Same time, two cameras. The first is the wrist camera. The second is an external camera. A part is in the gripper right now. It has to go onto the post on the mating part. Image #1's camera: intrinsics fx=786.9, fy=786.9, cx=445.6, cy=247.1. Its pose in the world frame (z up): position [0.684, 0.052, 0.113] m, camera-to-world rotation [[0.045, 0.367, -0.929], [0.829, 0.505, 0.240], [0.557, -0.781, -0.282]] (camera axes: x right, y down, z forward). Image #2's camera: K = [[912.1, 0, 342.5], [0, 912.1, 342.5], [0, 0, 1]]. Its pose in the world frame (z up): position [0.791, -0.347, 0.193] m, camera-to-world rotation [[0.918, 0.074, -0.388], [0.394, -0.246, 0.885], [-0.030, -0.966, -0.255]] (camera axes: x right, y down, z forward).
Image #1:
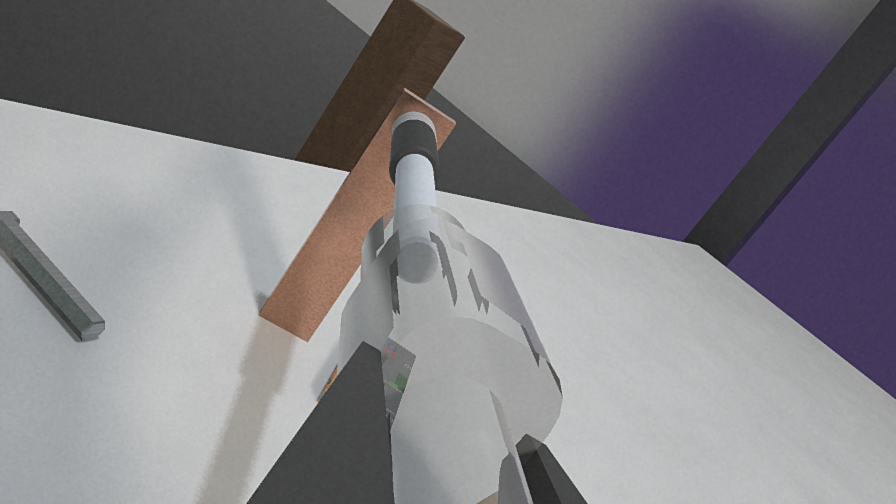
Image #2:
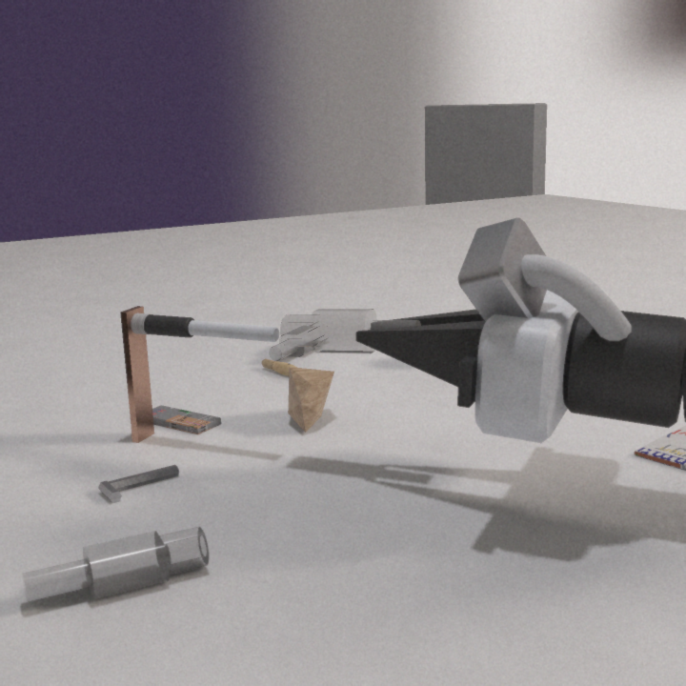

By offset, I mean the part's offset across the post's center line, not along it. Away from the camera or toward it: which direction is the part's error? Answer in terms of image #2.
Toward the camera.
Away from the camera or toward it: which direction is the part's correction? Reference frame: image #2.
Away from the camera.
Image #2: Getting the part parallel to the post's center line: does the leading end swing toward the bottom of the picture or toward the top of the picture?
up
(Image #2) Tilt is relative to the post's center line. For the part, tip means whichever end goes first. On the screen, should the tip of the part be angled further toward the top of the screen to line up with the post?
Yes
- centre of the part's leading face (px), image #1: (416, 256)
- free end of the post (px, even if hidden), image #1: (417, 262)
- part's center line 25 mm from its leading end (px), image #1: (428, 325)
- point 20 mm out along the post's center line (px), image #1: (418, 316)
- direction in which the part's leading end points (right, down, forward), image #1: [-0.09, -0.33, 0.94]
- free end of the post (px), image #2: (276, 334)
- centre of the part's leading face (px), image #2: (287, 330)
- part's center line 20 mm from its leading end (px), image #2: (320, 330)
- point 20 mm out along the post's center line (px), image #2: (309, 337)
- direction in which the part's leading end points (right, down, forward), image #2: [-0.92, -0.01, 0.39]
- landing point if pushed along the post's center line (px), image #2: (274, 329)
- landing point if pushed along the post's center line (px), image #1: (416, 239)
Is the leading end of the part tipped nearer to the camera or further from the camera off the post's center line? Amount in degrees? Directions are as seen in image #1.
2° further
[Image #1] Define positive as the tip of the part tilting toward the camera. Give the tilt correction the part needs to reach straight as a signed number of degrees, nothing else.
2
